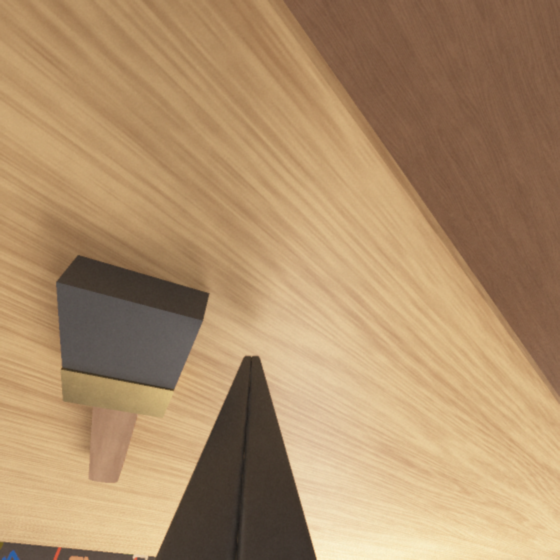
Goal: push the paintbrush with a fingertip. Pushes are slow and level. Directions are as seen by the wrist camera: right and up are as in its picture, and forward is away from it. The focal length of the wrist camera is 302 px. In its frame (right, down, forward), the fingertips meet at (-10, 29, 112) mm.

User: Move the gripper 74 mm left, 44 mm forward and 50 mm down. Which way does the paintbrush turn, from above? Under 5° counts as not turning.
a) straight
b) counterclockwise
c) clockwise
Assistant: a

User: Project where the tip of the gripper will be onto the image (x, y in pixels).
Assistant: (116, 431)
